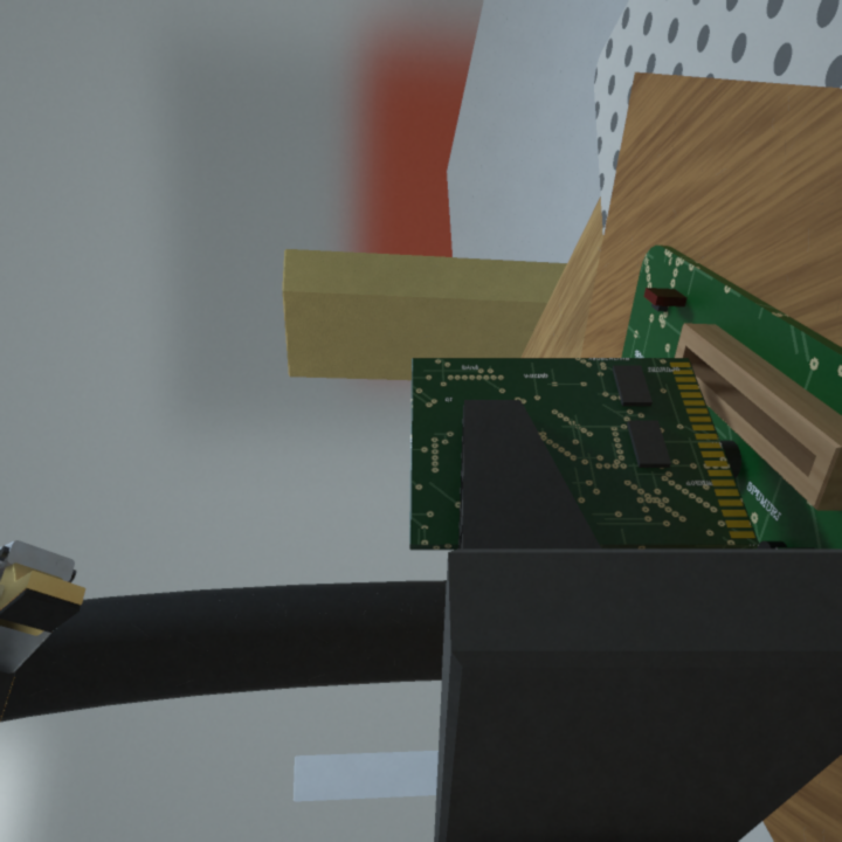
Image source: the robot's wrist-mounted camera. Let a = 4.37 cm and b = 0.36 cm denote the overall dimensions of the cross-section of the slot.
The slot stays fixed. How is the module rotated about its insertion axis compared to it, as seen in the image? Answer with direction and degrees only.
clockwise 20 degrees
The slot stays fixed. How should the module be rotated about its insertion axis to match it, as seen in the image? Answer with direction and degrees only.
counterclockwise 20 degrees
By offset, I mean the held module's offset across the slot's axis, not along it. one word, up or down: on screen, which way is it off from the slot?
down
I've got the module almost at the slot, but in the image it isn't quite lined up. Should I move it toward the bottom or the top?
top
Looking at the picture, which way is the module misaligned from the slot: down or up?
Down
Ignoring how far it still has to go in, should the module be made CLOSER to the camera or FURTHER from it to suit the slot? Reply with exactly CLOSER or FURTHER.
FURTHER
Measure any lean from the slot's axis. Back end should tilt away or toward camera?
toward
